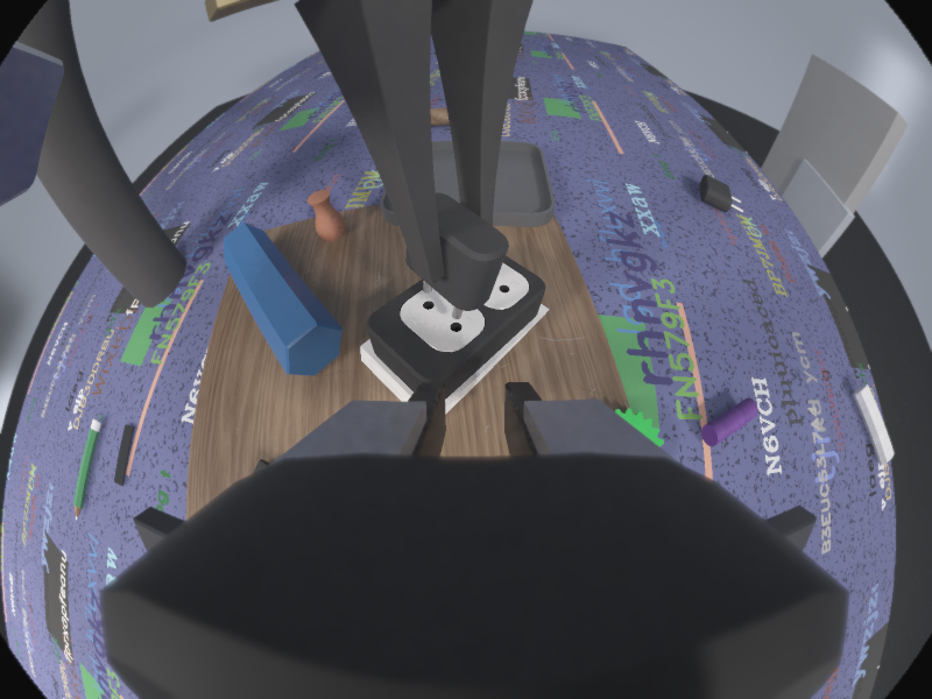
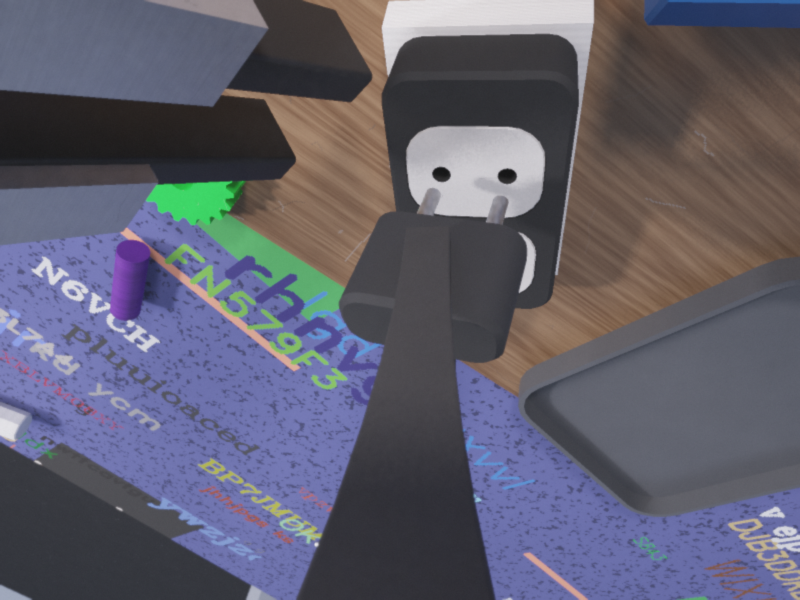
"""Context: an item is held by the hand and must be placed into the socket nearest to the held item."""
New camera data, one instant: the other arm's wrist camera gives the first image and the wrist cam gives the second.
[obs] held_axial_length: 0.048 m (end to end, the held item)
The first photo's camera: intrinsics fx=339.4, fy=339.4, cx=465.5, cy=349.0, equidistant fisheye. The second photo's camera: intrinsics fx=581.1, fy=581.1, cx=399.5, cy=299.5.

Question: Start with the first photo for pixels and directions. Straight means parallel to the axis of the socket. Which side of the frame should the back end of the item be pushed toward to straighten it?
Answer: Left
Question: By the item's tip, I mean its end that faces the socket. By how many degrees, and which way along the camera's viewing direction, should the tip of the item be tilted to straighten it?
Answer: 3.8° toward the camera
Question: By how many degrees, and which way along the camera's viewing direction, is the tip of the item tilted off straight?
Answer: 3.8° away from the camera
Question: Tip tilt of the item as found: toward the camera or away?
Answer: As found, the tip is tilted 3.8° away from the camera.
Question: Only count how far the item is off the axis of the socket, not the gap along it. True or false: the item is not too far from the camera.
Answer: True
